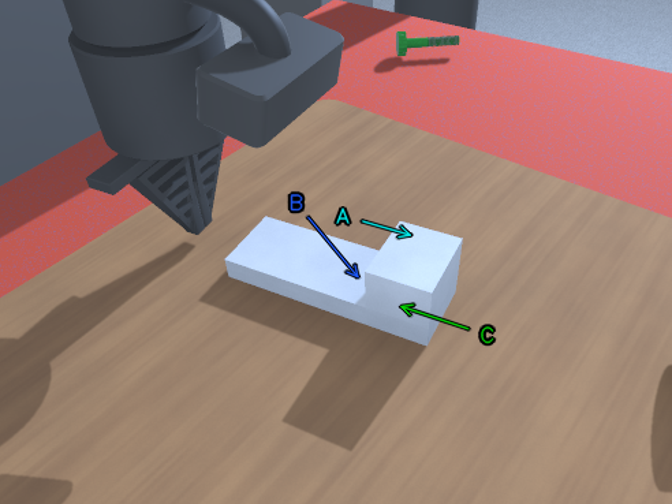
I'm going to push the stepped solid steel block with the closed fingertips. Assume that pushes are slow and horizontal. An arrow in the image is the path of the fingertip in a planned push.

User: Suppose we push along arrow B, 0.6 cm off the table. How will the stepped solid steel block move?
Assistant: It slides, and turns counterclockwise by about 25° (seen from above).
